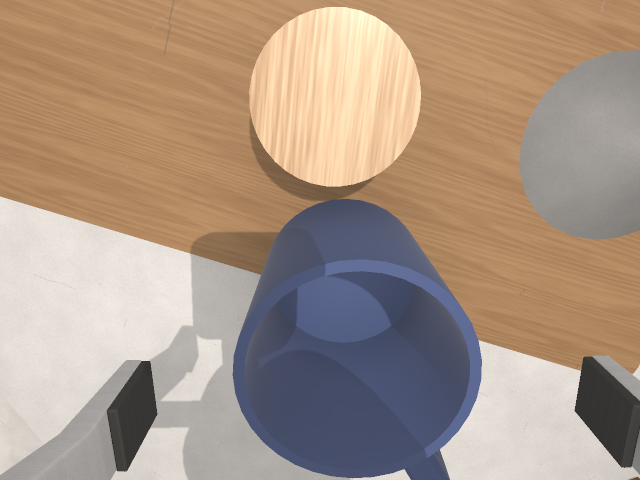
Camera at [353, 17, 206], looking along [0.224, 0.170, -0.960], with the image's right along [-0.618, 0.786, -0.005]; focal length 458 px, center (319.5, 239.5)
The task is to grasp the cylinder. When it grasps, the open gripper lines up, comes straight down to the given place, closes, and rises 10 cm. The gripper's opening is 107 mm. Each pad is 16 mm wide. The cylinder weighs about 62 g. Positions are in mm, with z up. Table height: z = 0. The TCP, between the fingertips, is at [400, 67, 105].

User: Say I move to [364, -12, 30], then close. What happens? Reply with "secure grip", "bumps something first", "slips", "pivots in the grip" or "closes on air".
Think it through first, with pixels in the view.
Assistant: Open fingertips: [95, 82] and [388, 78]
Their height above the table: 30 mm
Way in: a finger hits the cylinder at [396, 54].
Answer: bumps something first

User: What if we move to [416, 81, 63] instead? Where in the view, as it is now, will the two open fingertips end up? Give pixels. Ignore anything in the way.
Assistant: [204, 370] and [505, 367]

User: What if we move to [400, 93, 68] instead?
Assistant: [254, 364] and [569, 361]

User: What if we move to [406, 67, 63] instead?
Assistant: [187, 328] and [498, 325]
